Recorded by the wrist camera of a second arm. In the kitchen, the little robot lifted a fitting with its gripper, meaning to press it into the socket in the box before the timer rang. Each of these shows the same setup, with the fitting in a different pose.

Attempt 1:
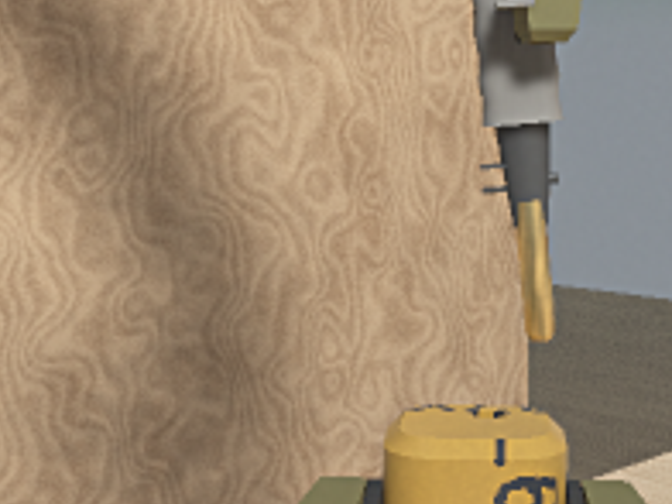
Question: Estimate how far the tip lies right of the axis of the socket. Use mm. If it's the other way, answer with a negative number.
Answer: 6
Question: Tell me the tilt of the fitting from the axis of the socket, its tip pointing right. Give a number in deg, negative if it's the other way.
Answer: 6
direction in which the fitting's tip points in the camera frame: [0.09, 0.98, 0.15]

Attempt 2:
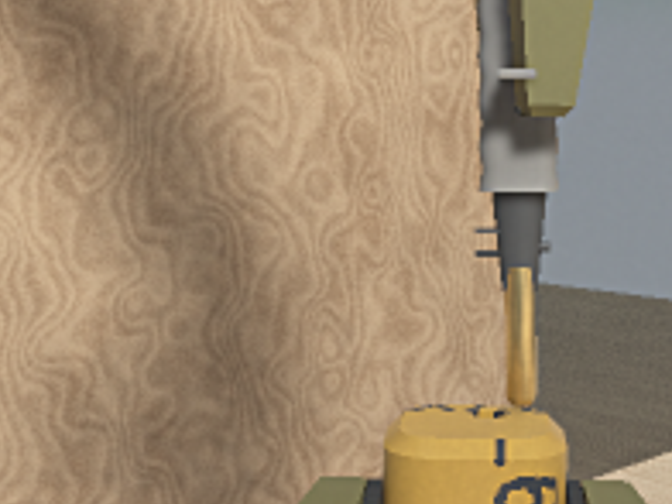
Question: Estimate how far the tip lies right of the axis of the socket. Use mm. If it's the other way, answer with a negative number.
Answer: 4
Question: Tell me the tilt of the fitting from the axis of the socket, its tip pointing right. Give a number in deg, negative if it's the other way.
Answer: 1
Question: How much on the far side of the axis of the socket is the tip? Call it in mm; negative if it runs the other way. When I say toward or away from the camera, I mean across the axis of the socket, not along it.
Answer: 1
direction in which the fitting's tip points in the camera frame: [0.01, 0.99, 0.11]

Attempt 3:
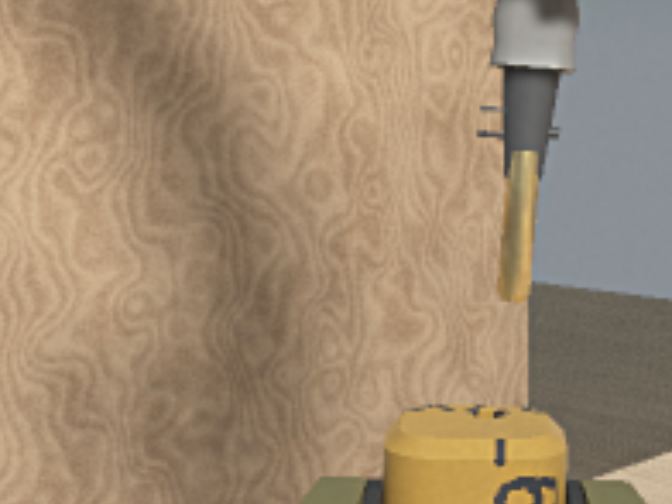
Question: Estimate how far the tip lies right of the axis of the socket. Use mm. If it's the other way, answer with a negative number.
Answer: 3
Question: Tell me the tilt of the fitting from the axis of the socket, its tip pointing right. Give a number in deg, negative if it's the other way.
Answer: -4
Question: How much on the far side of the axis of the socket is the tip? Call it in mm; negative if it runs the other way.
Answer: -9
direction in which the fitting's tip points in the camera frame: [-0.08, 0.99, 0.07]

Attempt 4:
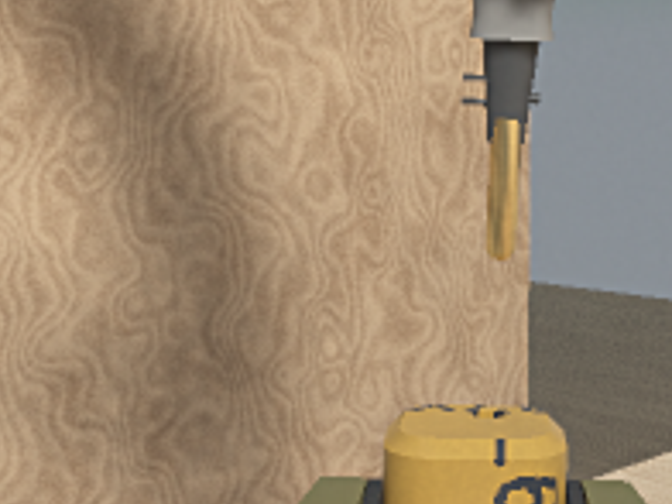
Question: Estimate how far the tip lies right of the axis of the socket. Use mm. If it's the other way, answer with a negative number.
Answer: 1
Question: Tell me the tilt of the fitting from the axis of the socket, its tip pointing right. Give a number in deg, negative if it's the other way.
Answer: -2
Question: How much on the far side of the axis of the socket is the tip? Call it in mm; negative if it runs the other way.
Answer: 0
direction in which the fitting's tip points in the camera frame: [-0.05, 0.97, 0.26]

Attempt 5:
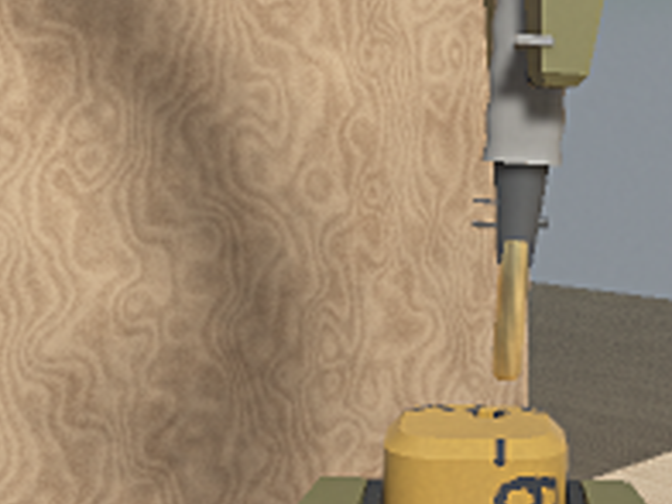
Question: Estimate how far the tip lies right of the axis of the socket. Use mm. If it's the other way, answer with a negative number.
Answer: 2
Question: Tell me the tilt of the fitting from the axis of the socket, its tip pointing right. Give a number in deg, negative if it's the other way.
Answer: -3
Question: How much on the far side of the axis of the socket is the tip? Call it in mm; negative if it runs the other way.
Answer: 0
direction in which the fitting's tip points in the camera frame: [-0.07, 1.00, 0.07]

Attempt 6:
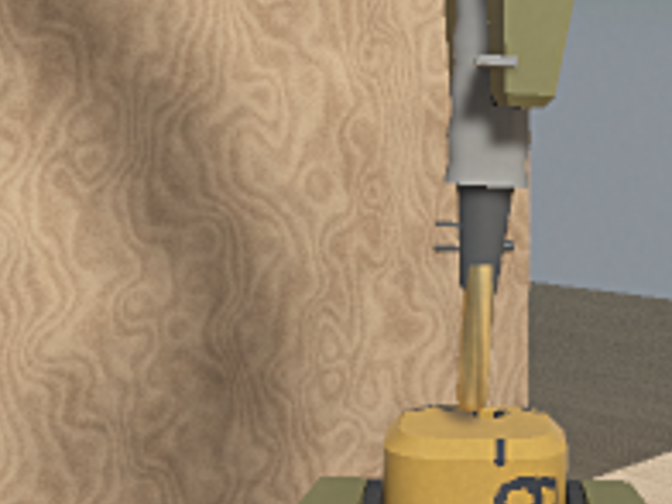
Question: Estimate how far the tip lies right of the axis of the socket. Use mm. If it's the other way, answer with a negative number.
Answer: -2
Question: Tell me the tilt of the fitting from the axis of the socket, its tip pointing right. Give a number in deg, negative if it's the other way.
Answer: -3
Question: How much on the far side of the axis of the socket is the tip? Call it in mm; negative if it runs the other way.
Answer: -6
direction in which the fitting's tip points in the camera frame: [-0.06, 0.99, 0.10]

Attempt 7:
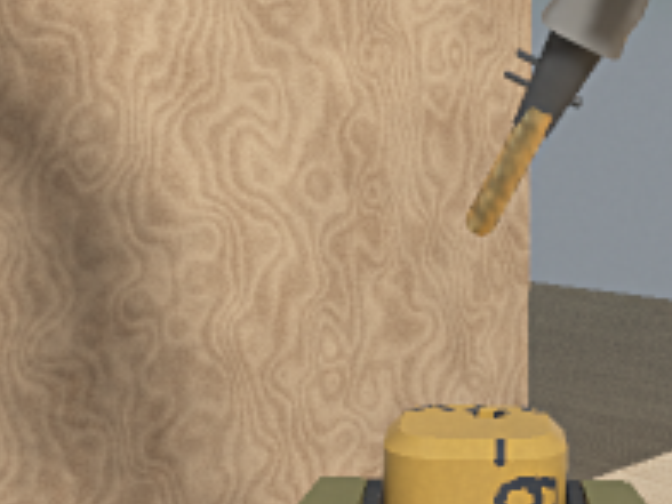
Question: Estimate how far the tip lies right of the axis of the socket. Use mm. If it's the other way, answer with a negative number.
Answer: -2
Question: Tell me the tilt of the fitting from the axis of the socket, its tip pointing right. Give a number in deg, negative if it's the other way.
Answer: -25
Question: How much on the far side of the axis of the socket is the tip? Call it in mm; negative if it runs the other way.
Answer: -3
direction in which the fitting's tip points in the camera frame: [-0.44, 0.80, 0.40]

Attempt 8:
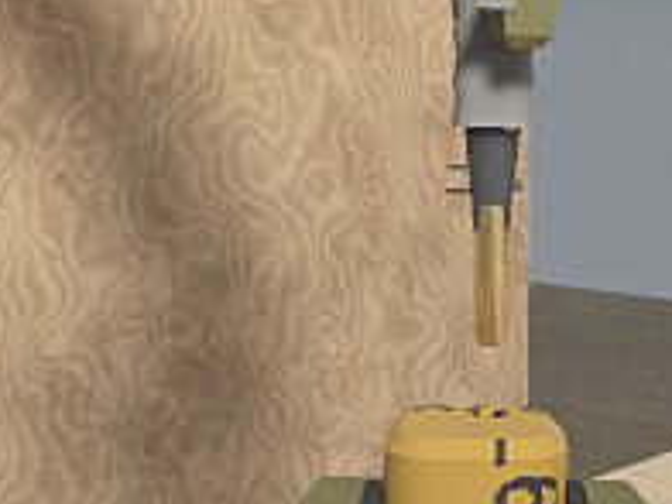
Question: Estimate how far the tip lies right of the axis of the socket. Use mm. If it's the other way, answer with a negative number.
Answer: 0
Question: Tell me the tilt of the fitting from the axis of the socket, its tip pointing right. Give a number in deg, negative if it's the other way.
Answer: 0
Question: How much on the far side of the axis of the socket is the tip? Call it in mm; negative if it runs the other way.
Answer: 0
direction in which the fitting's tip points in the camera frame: [-0.01, 0.99, 0.12]
